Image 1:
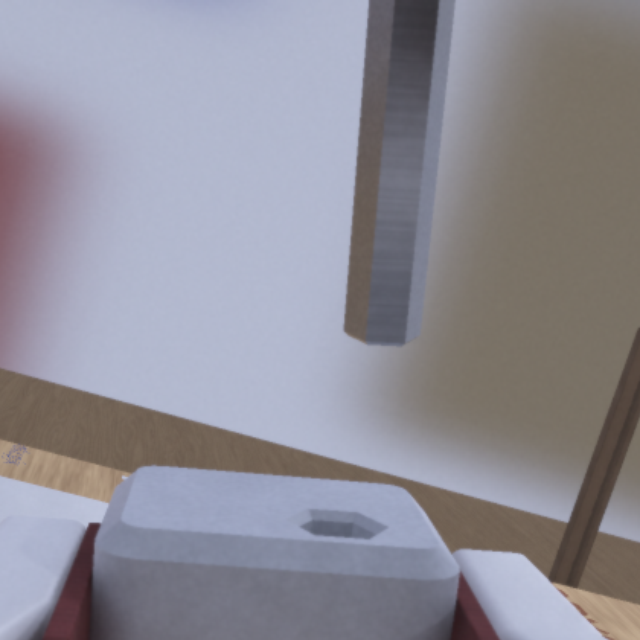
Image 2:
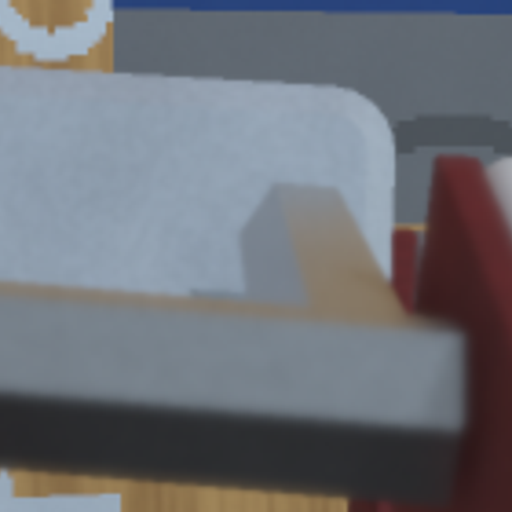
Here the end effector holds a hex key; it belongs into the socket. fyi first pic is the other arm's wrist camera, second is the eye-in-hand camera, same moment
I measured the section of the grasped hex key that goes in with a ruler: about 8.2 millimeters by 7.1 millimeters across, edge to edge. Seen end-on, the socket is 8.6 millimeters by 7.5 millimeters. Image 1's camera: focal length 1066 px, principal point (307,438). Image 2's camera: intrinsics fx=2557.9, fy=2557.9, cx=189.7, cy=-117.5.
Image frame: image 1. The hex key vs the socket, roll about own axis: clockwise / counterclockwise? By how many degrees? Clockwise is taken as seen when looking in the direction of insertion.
Clockwise, 1 degree
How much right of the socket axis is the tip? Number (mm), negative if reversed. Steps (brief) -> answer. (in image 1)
Tip at (381,337), socket at (337,523)
Gap along the axis ≈ 18.5 mm
Pushed straight in, it lands at (362,504)
Its miss has a component of 22.4 px right
Scale that way ≈ 9.45 px/mm
Offset = 22.4 / 9.45 = 2.4 mm
Answer: +2.4
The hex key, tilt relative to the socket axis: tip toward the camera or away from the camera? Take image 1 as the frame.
Away
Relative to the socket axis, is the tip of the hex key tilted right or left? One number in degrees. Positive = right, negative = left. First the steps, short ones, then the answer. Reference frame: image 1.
Tip at (381,337)
30 mm back along its center line: (409,35)
If it were straight, that would be at (416,40)
The difference has a component of 8.0 px left
At about 10.23 px/mm, that's 8.0 / 10.23 = 0.8 mm
Its tail end leans asin(0.8 / 30) = 2° that way, so its tip points right
Answer: +2
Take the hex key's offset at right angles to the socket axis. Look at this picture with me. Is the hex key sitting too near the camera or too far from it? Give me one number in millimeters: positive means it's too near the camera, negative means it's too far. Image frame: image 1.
-8.3 mm
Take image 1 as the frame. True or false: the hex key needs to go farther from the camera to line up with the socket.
False
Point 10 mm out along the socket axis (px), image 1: (348,427)
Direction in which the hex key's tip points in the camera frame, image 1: [-0.06, 0.93, 0.37]
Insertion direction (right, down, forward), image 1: [-0.10, 0.97, 0.21]
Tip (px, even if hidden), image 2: (301,238)
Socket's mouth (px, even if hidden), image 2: (222,357)
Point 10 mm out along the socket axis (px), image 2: (232,357)
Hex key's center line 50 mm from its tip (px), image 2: (341,364)
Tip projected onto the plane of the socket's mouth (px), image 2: (276,249)
